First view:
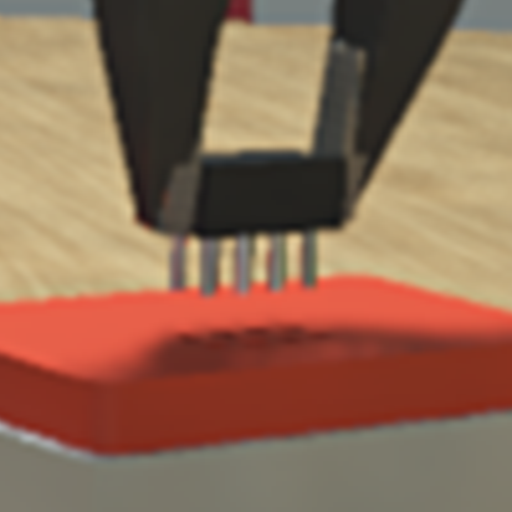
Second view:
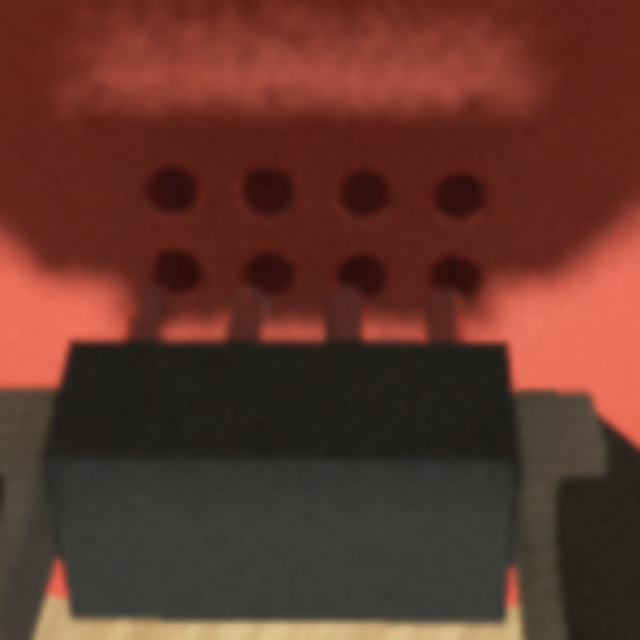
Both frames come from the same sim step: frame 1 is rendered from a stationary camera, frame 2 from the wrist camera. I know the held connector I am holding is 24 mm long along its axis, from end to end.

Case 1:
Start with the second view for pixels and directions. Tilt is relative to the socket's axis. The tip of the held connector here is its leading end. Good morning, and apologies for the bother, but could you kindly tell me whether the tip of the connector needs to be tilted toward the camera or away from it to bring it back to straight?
Away
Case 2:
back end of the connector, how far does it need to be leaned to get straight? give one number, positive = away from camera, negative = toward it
-3°
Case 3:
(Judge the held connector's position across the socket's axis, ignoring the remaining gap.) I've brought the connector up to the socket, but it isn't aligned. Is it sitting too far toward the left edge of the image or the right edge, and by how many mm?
The left edge, 1 mm
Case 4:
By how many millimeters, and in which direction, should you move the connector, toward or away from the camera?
6 mm toward the camera
